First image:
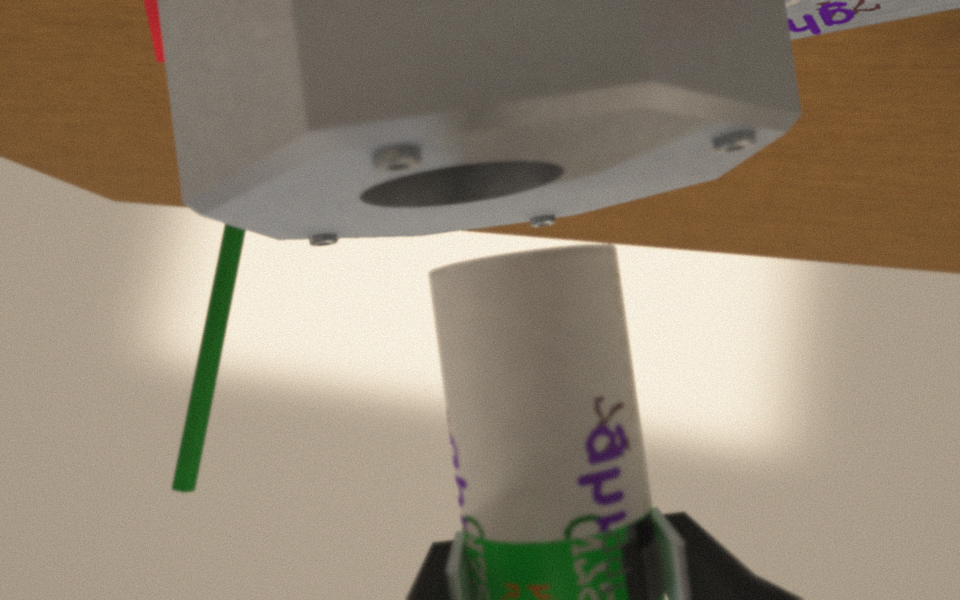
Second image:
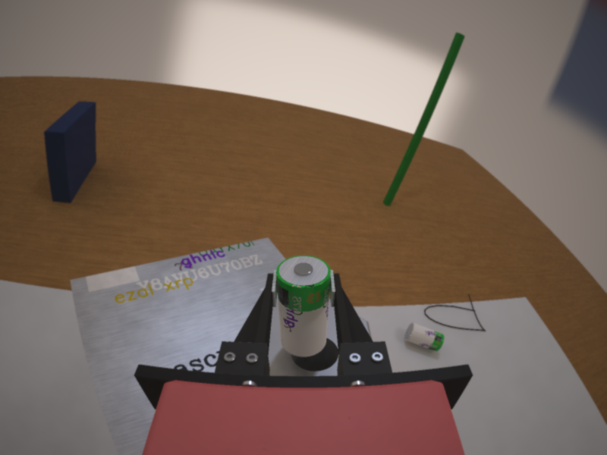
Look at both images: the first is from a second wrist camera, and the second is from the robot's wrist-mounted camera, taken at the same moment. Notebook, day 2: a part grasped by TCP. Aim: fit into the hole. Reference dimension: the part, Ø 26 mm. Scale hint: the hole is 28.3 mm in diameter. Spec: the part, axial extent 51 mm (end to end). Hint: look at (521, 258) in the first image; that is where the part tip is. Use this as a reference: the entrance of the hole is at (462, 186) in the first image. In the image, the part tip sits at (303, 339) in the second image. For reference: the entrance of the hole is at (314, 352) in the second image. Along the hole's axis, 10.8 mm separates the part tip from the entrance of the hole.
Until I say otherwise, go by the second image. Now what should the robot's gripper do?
Move the part 0.67 cm right. Then push it straight in.
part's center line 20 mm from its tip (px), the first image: (540, 402)
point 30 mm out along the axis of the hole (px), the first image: (491, 403)
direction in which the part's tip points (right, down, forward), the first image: [-0.13, -0.99, 0.03]
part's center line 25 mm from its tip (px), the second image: (303, 308)
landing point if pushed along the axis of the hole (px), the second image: (303, 351)
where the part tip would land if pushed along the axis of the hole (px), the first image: (510, 181)
